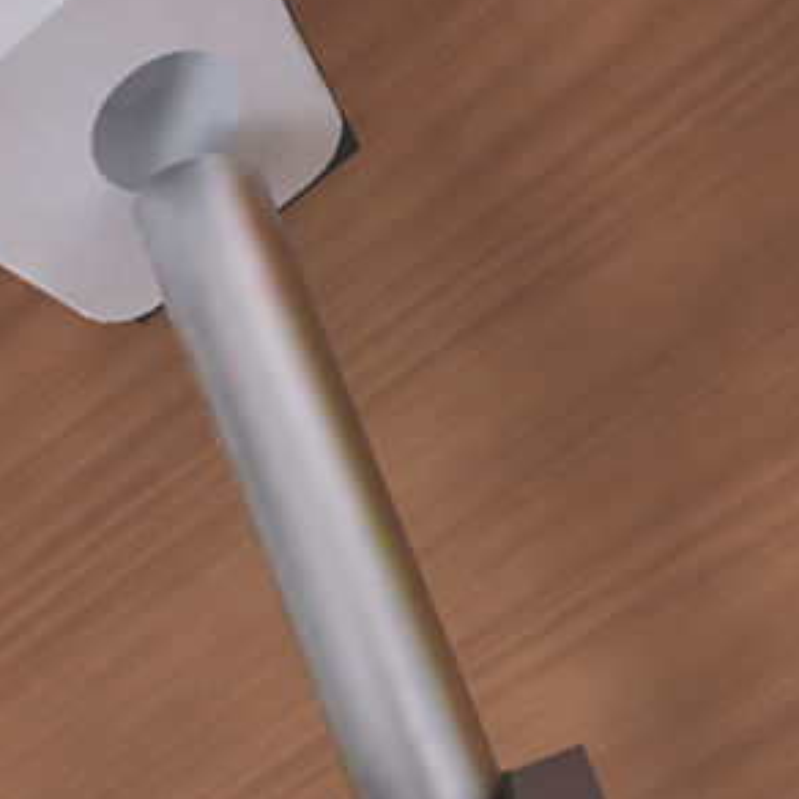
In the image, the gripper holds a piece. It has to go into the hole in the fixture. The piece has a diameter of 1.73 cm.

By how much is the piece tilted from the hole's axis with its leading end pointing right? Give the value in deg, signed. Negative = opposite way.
+13
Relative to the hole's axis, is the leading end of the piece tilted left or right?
Right
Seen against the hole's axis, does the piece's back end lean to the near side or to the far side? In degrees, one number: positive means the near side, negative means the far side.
+1
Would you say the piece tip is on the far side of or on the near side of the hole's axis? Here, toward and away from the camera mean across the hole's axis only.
Far side
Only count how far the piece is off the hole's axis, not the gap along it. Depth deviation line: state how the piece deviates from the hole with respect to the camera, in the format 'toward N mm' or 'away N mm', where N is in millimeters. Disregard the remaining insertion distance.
away 8.6 mm
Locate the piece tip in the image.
[201, 203]
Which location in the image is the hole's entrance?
[169, 125]
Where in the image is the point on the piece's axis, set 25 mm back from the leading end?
[270, 383]
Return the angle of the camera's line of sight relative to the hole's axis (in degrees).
53 degrees
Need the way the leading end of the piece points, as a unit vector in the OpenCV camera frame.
[-0.37, -0.92, 0.10]
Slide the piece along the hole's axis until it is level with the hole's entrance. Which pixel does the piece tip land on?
[182, 176]
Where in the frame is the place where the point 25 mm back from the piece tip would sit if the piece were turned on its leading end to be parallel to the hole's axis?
[311, 362]
